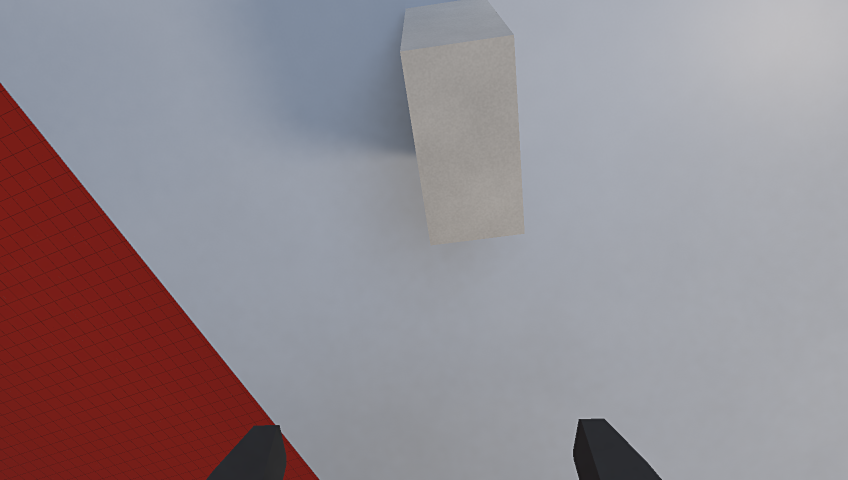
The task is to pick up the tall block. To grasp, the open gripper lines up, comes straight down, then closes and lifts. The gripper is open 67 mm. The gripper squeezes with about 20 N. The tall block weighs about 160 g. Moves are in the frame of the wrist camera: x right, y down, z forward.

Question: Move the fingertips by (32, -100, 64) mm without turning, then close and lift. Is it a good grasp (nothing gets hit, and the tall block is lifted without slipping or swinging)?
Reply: No.
